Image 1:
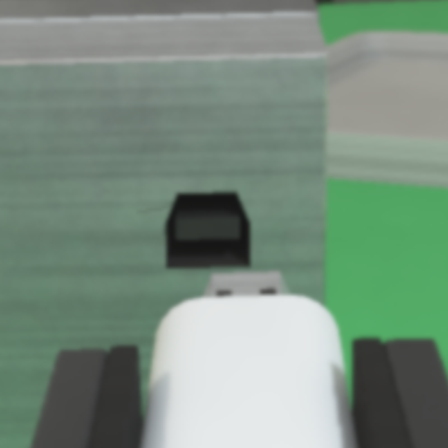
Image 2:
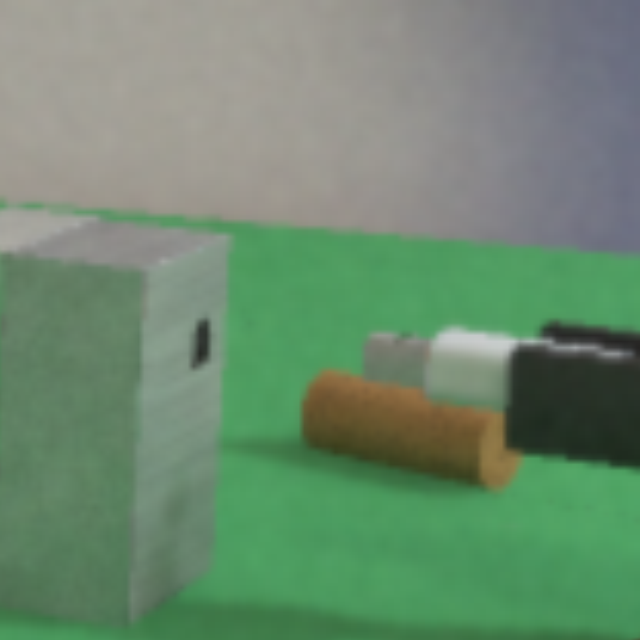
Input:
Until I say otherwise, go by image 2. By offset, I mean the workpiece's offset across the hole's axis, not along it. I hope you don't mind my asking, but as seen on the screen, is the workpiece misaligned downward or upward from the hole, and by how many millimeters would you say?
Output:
Upward, 1.6 mm
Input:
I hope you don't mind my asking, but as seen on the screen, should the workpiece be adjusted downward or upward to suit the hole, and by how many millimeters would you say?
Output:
Downward, 1.6 mm
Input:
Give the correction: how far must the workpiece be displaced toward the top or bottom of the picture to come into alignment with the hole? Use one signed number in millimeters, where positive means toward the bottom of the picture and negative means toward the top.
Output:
+1.6 mm
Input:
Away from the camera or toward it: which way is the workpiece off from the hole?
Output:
away
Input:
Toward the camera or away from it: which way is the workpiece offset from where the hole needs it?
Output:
Away
